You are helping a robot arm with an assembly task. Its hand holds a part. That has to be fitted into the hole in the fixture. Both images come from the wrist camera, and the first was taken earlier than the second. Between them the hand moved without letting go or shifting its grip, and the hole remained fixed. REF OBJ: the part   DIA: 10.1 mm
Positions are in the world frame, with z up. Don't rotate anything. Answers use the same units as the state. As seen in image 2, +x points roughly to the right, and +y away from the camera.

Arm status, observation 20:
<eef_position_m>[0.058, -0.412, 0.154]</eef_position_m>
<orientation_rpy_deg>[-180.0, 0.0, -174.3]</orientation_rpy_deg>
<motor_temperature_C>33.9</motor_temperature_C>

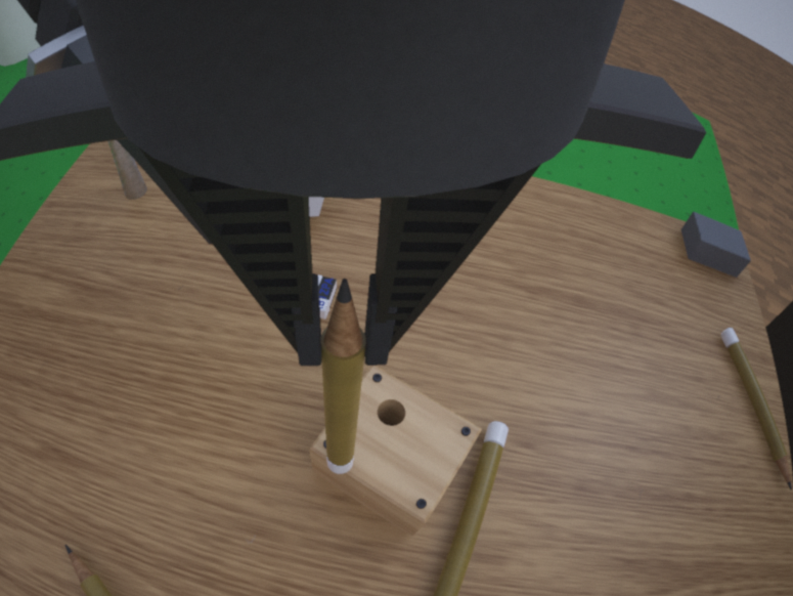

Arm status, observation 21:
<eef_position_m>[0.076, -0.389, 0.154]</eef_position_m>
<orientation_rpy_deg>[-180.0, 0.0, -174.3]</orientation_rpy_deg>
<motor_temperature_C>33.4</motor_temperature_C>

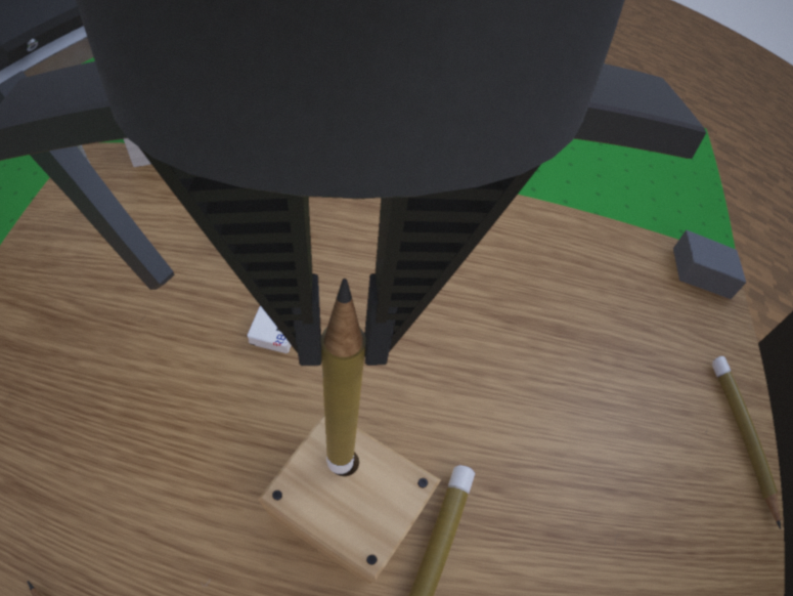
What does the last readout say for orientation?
[-180.0, 0.0, -174.3]
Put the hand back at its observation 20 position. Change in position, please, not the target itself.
[-0.018, -0.023, 0.000]
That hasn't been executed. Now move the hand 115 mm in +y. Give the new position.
[0.076, -0.274, 0.154]
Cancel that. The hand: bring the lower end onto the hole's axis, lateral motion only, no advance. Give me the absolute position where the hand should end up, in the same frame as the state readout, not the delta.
[0.078, -0.389, 0.154]
